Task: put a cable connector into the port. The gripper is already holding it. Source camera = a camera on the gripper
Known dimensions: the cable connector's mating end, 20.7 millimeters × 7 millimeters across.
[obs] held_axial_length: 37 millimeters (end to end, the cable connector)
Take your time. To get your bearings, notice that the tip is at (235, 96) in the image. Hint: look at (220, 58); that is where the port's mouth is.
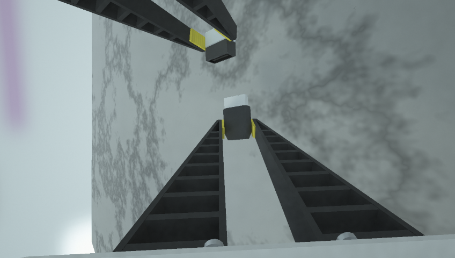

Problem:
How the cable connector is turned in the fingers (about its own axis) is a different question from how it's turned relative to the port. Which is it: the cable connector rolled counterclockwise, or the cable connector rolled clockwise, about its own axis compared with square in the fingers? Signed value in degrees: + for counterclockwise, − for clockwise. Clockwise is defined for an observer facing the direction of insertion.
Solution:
29

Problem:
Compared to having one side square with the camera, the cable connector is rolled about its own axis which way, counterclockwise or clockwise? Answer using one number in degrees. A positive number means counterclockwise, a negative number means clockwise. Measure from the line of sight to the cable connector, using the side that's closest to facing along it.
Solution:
24

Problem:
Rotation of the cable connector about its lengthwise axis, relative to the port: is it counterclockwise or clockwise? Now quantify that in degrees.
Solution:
clockwise, 15°

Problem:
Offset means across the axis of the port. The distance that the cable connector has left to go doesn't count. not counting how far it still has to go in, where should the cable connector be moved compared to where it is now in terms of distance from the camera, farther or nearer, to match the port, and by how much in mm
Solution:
nearer, 13.4 mm

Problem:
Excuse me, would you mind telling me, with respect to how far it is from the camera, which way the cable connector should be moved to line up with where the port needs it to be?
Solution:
Nearer the camera
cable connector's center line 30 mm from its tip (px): (237, 130)
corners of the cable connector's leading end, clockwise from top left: (223, 98), (245, 93), (248, 95), (227, 99)
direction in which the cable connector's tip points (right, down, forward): [-0.06, -0.99, 0.11]
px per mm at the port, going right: 1.2
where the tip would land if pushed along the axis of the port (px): (234, 64)
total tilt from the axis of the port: 6°
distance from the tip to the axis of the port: 17.9 mm
